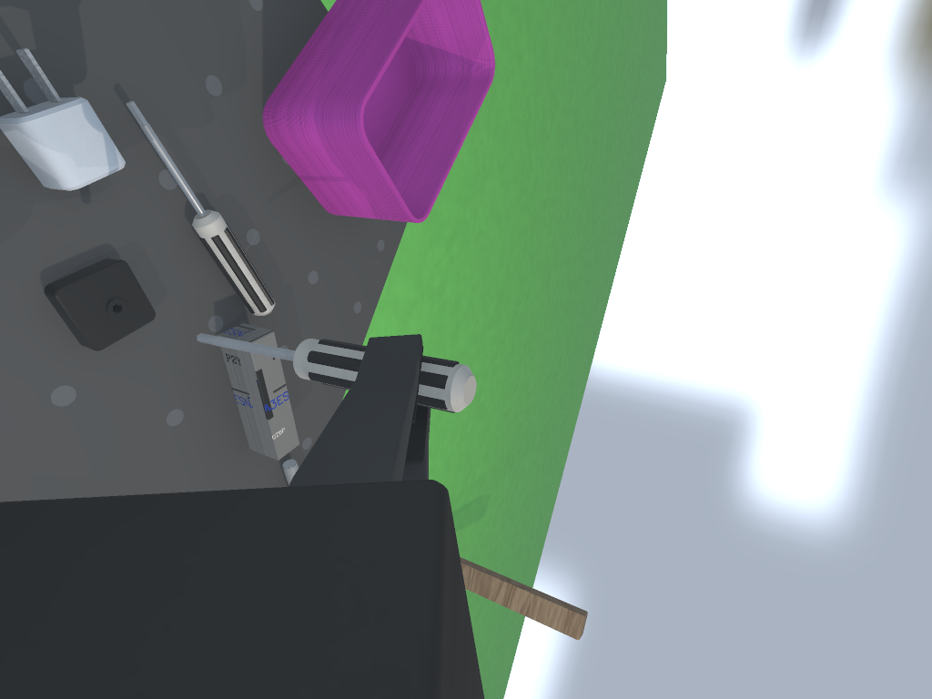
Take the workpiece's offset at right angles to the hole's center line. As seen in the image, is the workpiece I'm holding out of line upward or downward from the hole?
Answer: downward
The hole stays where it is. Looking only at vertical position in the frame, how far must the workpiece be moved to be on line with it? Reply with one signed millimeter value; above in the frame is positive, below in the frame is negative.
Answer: +2.7 mm
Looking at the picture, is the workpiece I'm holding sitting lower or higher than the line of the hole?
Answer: lower
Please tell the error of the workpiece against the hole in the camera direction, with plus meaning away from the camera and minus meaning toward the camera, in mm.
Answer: +2.7 mm
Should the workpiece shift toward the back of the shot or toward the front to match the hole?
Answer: Toward the front
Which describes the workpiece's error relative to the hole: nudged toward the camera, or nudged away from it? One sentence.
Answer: It's nudged away from the camera.
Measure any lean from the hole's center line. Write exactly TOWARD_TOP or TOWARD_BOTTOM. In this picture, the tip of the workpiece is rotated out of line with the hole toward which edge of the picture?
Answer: TOWARD_BOTTOM
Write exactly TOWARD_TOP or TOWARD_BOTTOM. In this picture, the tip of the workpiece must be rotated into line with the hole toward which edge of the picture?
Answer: TOWARD_TOP
